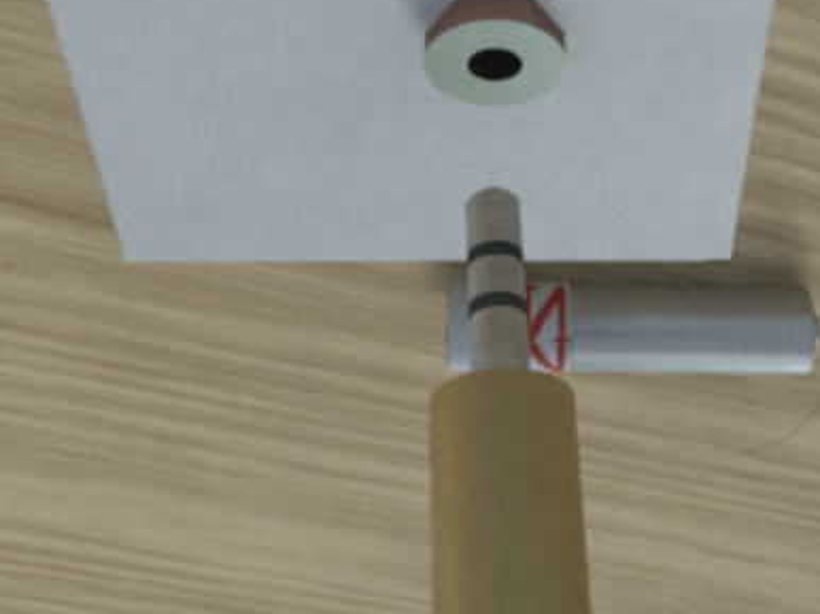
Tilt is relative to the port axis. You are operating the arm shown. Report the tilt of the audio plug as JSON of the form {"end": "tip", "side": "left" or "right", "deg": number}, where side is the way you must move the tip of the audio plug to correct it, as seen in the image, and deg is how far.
{"end": "tip", "side": "right", "deg": 3}
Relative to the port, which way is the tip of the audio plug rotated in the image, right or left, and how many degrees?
Left, 3 degrees
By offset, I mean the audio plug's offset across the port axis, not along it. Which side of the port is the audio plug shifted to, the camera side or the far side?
The camera side, 0.9 mm.
